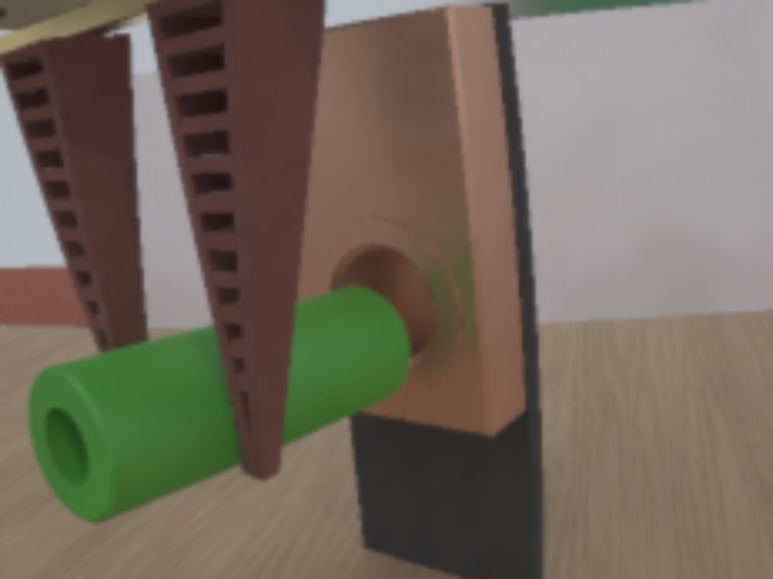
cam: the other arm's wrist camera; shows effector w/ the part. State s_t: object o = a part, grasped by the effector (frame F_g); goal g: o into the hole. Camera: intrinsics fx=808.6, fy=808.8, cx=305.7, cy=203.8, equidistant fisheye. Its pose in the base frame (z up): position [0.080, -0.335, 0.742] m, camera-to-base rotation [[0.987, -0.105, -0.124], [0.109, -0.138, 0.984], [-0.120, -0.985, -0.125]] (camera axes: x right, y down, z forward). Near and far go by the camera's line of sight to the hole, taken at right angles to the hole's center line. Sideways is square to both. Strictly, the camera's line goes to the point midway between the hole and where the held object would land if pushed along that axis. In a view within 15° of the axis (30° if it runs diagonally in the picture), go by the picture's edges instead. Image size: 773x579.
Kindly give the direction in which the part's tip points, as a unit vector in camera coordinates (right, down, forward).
[0.67, -0.10, 0.74]

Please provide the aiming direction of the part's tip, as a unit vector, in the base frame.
[0.58, 0.81, -0.07]

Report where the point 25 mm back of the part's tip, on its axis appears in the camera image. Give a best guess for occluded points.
[294, 369]

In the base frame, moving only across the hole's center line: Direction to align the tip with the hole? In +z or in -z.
+z

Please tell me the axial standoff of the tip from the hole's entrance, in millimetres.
10

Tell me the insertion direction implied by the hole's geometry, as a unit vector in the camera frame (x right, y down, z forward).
[0.66, -0.17, 0.73]

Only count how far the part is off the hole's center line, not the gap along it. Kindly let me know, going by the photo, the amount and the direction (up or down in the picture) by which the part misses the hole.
Down, 6 mm

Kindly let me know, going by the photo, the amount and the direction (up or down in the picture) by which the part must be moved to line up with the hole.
Up, 6 mm

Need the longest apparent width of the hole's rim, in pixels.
117

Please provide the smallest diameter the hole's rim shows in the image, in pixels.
89

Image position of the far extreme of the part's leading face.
[322, 362]

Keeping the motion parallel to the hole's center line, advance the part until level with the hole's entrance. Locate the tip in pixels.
[384, 333]

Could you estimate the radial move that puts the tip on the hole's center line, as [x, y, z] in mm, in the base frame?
[-0.2, 0.1, 7.0]

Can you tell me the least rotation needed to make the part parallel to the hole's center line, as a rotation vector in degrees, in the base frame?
[3, -2, 0]

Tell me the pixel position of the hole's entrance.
[380, 308]

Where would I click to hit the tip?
[361, 345]

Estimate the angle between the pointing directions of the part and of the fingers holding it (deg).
86

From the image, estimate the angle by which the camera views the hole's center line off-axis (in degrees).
41
